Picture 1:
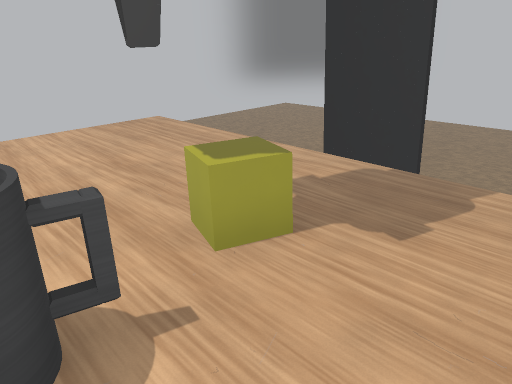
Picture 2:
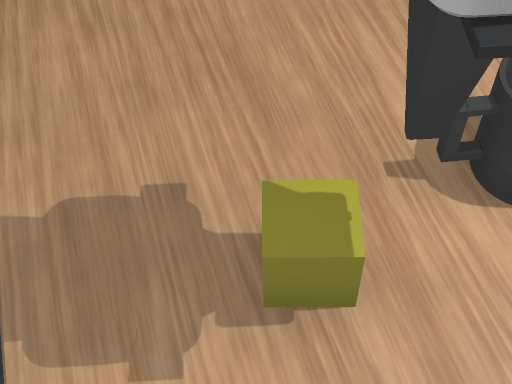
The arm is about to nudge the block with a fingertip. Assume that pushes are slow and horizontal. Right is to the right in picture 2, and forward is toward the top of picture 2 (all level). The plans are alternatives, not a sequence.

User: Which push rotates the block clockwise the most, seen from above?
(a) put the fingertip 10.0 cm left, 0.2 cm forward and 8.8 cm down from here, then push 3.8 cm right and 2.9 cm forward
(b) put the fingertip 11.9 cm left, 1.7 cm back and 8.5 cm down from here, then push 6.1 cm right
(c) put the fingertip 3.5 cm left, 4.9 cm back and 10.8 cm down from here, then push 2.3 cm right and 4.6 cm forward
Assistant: (a)
